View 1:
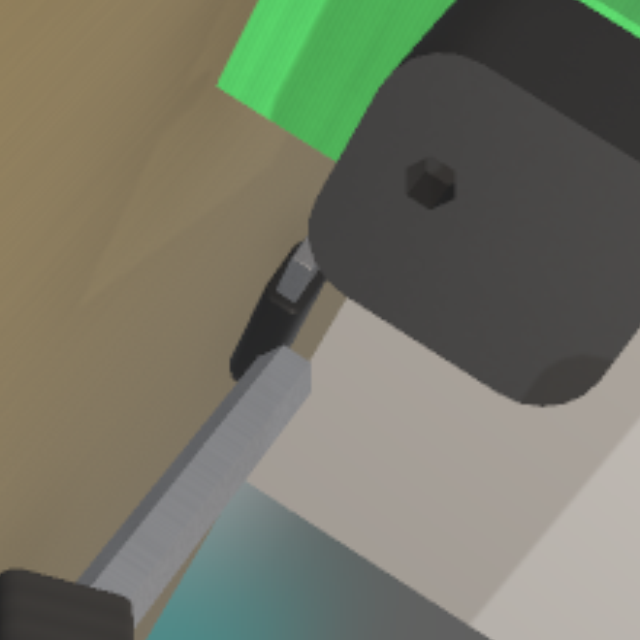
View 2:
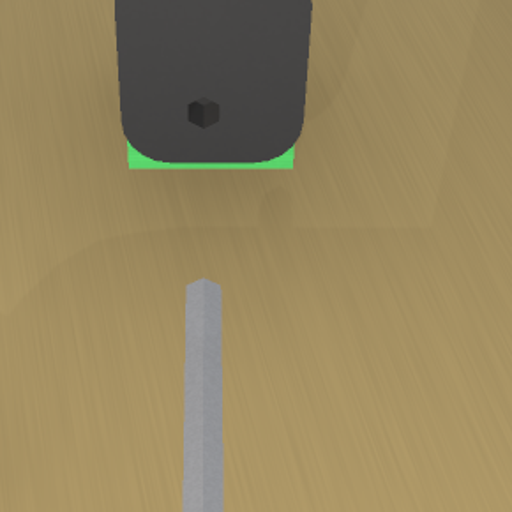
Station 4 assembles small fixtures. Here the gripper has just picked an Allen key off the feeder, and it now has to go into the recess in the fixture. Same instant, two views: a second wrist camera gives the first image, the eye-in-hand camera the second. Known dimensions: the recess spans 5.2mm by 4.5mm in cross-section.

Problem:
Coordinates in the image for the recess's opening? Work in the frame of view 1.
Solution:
(430, 183)
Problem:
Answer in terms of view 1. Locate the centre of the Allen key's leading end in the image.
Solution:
(286, 372)
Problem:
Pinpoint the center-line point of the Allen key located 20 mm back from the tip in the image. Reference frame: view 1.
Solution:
(187, 499)
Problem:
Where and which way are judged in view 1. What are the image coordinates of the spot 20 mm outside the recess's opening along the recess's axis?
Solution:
(360, 275)
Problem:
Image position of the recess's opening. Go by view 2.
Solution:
(203, 113)
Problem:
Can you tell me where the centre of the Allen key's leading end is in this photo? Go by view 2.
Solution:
(203, 291)
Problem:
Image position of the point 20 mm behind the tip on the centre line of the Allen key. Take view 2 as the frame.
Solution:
(203, 411)
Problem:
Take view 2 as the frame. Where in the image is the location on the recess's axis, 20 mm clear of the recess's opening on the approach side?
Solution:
(203, 200)
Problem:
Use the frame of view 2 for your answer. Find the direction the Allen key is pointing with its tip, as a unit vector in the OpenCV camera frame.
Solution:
[0.00, -0.79, 0.62]
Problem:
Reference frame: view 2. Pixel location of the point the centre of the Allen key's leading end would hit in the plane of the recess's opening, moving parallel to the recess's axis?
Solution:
(203, 113)
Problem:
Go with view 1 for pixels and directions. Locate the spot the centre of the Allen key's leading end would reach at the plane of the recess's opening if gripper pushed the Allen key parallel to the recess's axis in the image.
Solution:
(430, 182)
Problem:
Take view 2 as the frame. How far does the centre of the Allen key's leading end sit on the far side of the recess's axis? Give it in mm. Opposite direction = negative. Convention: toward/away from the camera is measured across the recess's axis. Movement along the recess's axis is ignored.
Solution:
0.0
